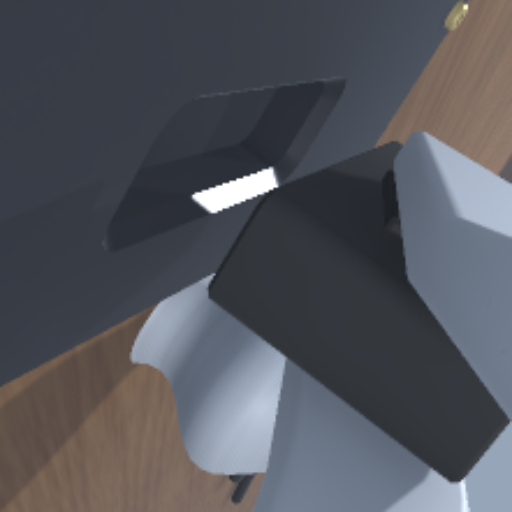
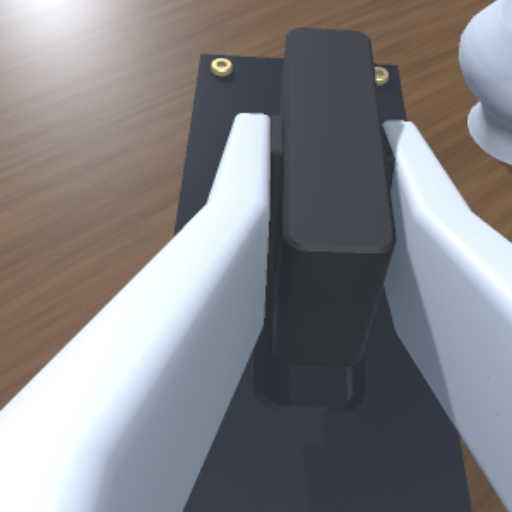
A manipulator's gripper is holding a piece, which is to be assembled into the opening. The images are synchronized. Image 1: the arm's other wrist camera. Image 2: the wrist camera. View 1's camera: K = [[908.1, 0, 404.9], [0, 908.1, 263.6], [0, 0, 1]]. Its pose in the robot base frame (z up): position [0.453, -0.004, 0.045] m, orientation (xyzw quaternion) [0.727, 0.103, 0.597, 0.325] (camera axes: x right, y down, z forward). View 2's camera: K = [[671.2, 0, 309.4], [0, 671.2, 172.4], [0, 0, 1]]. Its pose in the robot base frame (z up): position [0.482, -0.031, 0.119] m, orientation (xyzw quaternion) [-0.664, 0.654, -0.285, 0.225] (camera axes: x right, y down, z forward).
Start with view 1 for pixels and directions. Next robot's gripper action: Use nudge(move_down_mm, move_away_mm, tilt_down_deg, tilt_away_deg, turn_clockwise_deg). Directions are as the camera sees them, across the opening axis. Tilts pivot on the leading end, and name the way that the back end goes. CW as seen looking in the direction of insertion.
nudge(-0.2, -0.3, 0, 0, 0)
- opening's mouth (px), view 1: [246, 151]
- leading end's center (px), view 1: [314, 204]
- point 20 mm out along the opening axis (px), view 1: [383, 253]
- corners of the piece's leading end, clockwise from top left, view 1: [264, 191], [394, 140], [347, 213], [202, 295]
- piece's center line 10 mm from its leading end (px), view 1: [383, 255]
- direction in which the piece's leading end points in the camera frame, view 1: [-0.80, -0.60, 0.08]
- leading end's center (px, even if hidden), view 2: [314, 249]
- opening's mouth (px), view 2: [308, 282]
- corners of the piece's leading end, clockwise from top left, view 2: [279, 157], [344, 160], [358, 365], [276, 363]
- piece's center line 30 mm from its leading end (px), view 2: [333, 122]
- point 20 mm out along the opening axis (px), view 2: [318, 214]
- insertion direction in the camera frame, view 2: [-0.08, 0.67, 0.74]
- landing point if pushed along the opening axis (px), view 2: [309, 281]
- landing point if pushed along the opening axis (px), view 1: [245, 153]
